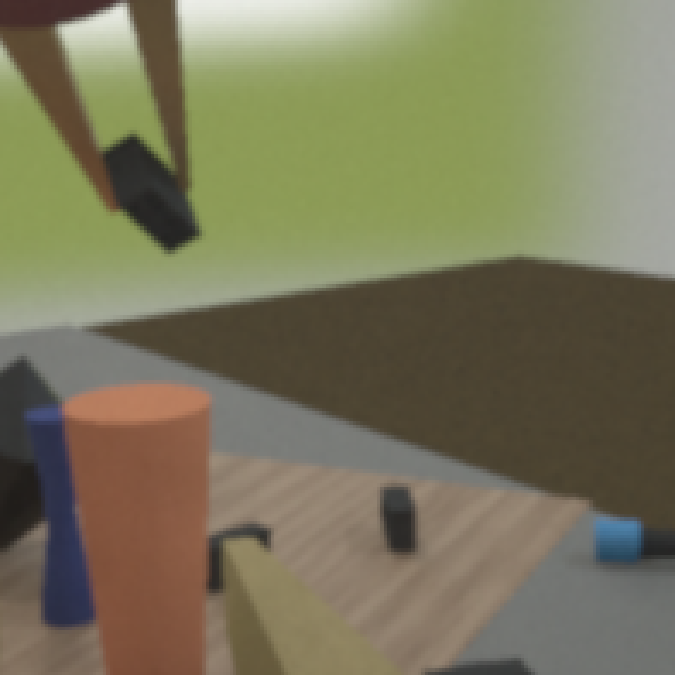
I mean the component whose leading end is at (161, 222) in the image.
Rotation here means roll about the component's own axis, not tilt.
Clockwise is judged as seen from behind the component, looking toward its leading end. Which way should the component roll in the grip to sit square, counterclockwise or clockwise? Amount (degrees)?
17.8 degrees counterclockwise
